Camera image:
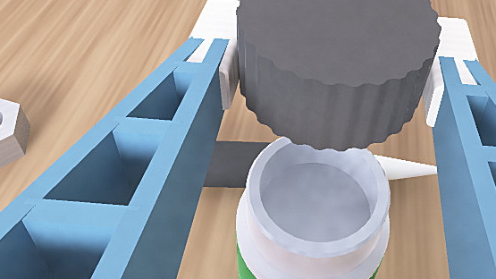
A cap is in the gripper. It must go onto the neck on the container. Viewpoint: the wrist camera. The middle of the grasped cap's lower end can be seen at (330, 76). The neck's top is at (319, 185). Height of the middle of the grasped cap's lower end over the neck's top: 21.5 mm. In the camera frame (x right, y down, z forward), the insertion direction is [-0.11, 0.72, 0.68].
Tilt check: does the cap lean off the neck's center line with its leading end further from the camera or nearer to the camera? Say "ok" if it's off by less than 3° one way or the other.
ok

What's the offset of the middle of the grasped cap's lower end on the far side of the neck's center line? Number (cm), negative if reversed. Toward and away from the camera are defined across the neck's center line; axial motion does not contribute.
+1.29

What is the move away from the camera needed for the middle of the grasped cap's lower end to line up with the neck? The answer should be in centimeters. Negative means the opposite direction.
-1.29
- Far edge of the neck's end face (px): (327, 131)
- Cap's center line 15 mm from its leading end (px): (338, 22)
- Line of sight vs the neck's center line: 32.4°
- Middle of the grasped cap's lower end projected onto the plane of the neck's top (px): (321, 138)
